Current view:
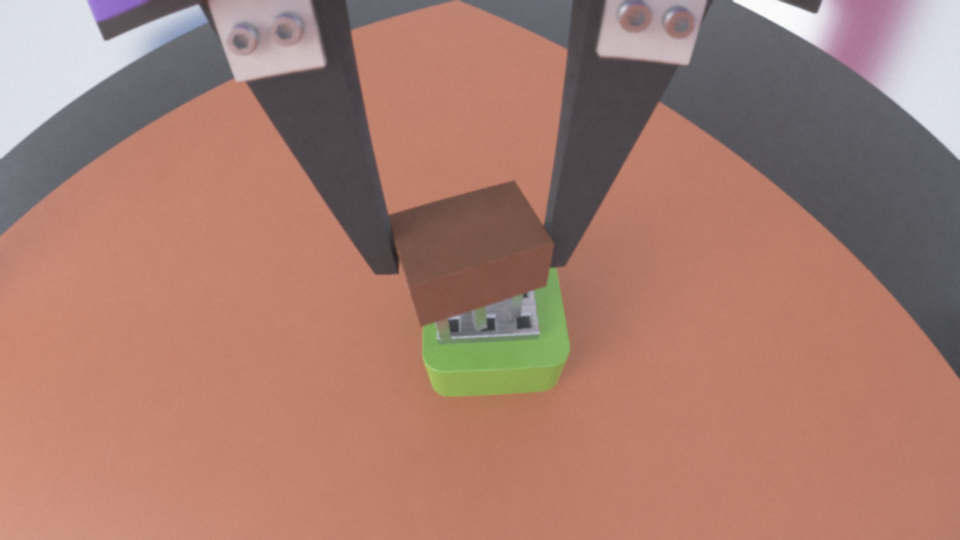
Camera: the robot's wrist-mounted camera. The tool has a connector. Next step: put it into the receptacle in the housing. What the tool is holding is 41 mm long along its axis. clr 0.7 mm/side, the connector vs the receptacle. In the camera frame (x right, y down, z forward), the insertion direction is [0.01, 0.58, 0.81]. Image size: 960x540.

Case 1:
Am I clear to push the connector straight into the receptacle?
No. Turn the connector 17° clockwise, as seen from its back end. Move the connector 4.4 mm right and 1.7 mm farther from the camera. Then guide it straight in.
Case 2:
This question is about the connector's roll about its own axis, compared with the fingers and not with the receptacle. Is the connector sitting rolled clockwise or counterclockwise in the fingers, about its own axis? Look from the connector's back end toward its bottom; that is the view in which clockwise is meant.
counterclockwise
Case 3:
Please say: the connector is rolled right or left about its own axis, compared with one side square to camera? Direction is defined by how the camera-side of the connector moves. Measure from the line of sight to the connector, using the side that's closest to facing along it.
right
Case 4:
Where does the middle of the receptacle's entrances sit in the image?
(486, 307)
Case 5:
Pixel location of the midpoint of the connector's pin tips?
(473, 310)
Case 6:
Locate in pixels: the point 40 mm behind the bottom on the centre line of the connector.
(467, 229)
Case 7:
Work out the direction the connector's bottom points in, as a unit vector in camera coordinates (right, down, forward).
[0.03, 0.59, 0.81]
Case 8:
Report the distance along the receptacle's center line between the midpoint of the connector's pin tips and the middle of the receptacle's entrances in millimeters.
1.4 mm
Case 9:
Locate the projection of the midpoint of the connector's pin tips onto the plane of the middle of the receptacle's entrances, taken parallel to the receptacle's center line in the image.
(473, 312)
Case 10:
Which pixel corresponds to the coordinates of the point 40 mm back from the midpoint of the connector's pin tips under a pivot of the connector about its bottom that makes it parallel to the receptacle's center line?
(469, 230)
